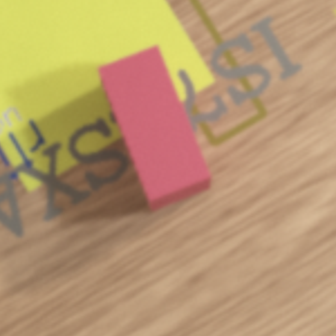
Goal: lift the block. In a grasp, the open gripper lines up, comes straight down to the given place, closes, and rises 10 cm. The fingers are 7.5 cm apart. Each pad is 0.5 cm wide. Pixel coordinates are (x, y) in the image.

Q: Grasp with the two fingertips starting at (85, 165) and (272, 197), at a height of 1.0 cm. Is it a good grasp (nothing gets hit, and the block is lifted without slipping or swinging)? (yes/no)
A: yes
